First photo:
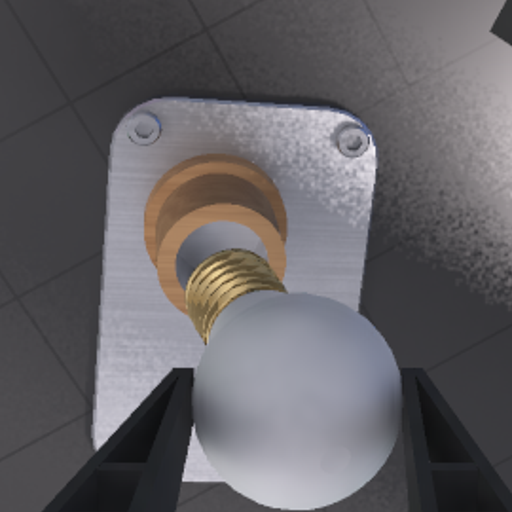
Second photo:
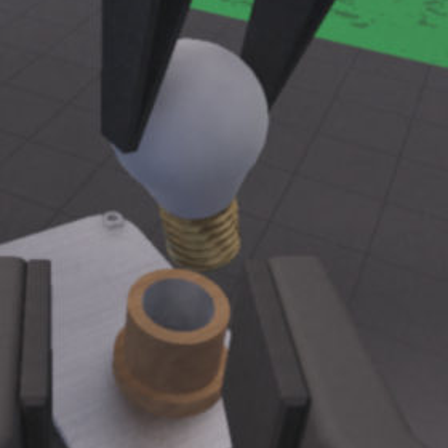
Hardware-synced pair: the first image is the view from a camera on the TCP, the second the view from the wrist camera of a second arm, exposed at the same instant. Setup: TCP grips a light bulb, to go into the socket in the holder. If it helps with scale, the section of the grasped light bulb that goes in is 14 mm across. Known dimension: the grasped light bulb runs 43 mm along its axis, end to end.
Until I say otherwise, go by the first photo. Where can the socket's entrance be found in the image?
(222, 264)

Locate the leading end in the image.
(228, 289)

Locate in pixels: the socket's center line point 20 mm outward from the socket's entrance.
(230, 318)

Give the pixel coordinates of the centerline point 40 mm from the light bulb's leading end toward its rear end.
(325, 444)

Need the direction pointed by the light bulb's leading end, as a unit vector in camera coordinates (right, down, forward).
[-0.37, -0.34, 0.87]

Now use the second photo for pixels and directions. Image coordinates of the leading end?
(203, 246)

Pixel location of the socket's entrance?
(178, 304)

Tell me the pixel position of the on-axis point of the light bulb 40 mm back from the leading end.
(179, 69)

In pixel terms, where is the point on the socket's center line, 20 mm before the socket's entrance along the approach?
(188, 229)

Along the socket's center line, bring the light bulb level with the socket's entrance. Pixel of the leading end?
(192, 316)

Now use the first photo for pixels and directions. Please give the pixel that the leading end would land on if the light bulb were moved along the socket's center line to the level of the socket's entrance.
(220, 240)

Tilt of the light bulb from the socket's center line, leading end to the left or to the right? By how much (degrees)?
left, 12°

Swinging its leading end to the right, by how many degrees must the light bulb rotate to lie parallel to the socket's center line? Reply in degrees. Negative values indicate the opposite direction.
12

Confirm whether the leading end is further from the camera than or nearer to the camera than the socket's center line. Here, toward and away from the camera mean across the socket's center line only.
nearer

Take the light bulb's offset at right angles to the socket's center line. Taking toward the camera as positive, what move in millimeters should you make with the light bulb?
-4.2 mm

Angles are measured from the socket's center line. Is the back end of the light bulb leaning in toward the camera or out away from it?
away

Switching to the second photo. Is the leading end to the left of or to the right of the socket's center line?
right
